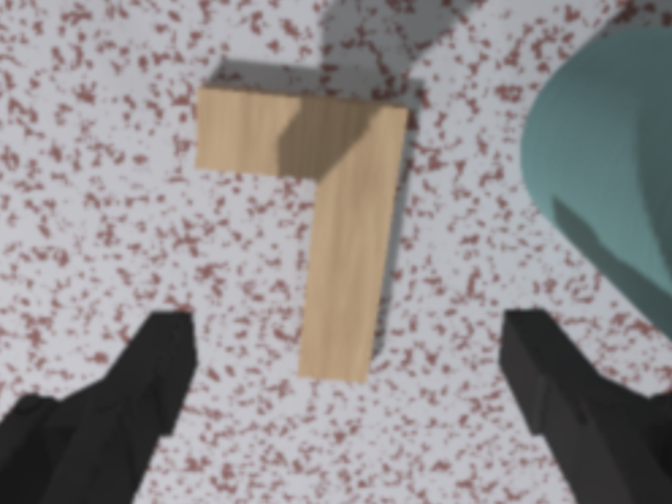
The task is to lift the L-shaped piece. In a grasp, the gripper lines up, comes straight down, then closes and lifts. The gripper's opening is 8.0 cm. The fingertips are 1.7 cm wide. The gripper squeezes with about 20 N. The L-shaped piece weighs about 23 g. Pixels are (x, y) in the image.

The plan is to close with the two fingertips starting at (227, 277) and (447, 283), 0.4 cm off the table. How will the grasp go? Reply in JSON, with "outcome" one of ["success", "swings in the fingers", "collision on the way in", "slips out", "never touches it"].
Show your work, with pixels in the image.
Way in: clear.
The fingers overlap it by 0.6 cm from their tips.
Width at the pads: 2.7 cm
Once gripped, the pads press on it head-on.
Weight: about 23 g
Center of mass: (324, 218), 2.6 cm horizontally from the middle of where it's gripped
The pads can hold that.
Answer: {"outcome": "success"}
